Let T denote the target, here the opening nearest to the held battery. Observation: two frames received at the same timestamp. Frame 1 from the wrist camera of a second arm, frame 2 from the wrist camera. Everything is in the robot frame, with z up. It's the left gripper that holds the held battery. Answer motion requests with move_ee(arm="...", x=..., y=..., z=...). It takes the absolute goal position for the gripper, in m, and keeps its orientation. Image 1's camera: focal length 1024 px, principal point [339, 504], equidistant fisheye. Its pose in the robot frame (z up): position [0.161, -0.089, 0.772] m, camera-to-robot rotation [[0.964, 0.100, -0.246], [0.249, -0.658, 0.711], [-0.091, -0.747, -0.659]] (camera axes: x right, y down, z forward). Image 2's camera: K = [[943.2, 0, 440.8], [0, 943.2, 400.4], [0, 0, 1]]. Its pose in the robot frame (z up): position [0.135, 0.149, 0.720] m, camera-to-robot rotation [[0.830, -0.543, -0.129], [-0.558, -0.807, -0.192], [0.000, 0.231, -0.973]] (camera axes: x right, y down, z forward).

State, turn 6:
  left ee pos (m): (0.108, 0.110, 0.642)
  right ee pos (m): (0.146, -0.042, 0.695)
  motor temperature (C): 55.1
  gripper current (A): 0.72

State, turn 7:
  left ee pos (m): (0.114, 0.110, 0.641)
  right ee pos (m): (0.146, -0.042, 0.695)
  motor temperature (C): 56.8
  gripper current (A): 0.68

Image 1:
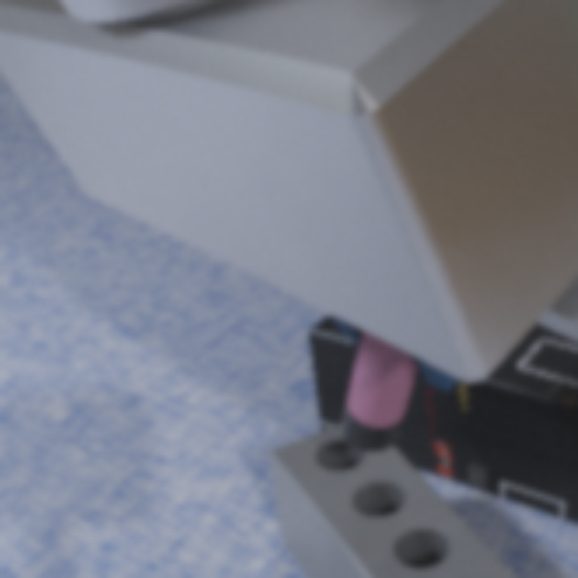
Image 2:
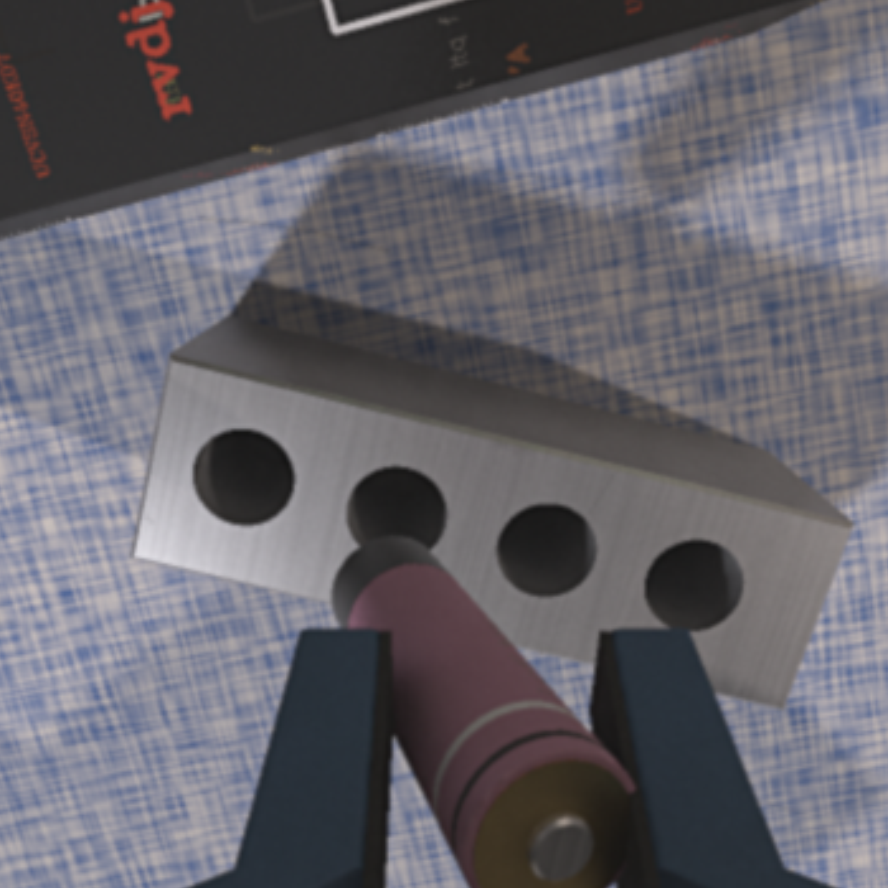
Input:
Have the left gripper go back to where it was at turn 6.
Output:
move_ee(arm="left", x=0.108, y=0.110, z=0.642)
